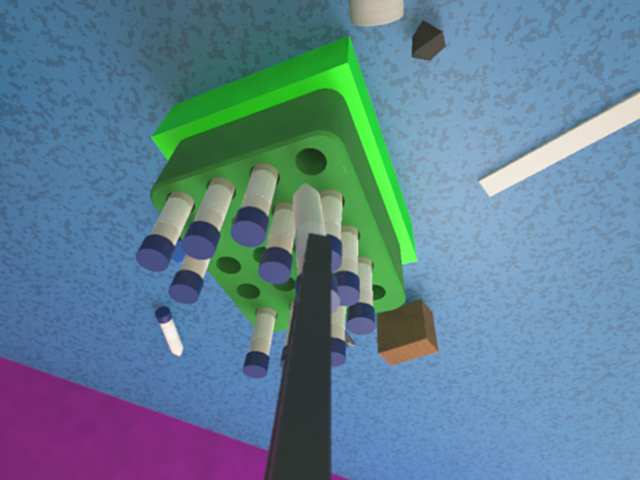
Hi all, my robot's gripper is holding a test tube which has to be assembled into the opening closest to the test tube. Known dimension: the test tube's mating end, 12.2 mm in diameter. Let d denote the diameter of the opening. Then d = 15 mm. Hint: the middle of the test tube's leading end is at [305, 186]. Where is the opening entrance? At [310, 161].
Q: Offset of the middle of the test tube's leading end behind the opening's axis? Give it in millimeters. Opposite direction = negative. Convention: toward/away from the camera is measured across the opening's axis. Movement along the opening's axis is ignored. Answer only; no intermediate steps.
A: +9.2
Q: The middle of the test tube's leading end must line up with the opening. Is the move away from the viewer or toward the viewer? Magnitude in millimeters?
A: Toward, 9.2 mm
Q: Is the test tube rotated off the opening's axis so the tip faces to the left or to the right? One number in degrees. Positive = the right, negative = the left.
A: -8
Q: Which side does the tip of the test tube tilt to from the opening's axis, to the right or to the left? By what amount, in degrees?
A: Left, 8°
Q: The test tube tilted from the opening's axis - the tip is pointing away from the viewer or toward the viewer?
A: Away
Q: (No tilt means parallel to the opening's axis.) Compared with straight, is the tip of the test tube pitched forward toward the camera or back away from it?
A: The tip is pitched back away from the camera.
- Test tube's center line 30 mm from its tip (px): [309, 223]
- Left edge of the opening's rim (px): [295, 159]
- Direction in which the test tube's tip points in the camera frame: [-0.09, -0.62, 0.78]
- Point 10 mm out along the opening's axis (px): [309, 174]
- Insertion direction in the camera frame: [0.06, -0.68, 0.73]
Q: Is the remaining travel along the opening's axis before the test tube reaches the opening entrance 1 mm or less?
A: No
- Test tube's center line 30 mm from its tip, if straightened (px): [298, 228]
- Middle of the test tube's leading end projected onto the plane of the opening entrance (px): [306, 177]
